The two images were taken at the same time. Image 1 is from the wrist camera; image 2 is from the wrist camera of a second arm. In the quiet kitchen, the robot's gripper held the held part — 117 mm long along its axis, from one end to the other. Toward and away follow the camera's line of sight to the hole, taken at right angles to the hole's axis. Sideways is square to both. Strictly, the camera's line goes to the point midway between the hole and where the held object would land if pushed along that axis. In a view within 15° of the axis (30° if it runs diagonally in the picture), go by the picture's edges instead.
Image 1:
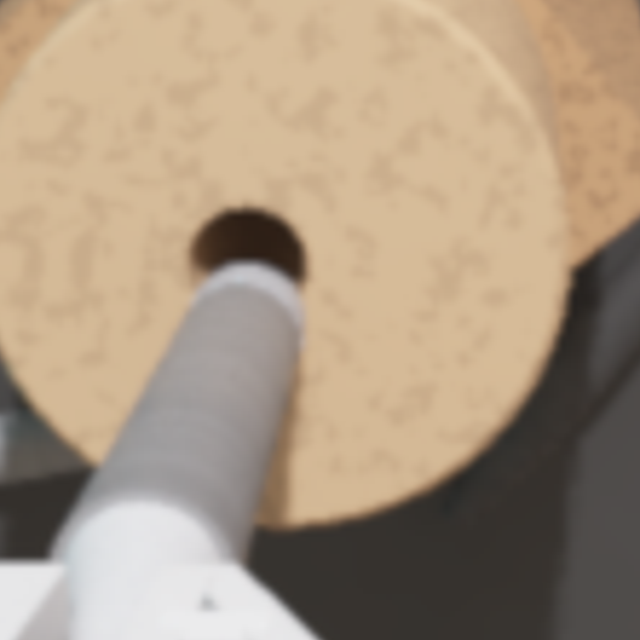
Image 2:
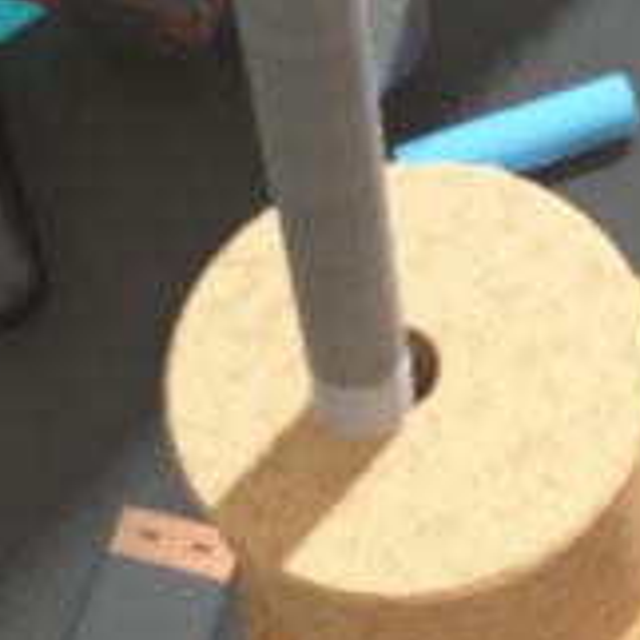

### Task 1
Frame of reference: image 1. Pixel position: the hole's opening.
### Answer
(248, 264)
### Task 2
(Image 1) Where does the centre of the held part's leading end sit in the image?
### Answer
(248, 321)
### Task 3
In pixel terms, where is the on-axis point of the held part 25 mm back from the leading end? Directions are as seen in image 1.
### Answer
(228, 371)
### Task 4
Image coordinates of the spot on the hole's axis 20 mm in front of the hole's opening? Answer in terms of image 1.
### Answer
(228, 332)
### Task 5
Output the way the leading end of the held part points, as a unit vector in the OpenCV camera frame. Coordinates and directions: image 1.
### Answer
[-0.03, -0.25, 0.97]
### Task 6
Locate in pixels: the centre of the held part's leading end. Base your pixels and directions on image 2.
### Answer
(363, 402)
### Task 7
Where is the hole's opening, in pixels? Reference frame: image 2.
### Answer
(391, 368)
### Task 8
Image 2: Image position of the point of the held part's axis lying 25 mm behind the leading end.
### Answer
(344, 279)
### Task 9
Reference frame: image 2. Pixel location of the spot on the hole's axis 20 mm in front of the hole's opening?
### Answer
(358, 290)
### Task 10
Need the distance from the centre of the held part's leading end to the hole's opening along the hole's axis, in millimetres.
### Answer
0.9
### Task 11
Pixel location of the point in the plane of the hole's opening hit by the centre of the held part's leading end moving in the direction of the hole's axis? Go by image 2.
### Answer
(365, 405)
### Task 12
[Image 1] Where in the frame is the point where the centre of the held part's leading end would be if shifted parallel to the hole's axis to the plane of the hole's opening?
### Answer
(249, 318)
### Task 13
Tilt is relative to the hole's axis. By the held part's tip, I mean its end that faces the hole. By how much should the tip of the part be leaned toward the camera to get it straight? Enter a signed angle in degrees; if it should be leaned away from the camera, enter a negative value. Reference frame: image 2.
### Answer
-4°
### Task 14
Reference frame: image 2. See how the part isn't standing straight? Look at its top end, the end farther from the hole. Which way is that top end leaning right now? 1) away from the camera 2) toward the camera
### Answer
1
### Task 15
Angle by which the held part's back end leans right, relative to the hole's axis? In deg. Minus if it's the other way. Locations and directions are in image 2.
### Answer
8
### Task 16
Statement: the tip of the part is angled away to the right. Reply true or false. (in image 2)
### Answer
false
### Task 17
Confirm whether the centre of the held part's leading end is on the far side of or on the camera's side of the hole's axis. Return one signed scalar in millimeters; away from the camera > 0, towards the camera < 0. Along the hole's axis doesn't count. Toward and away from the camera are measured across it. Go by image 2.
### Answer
-3.2
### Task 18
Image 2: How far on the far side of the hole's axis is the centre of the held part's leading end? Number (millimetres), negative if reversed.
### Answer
-3.2
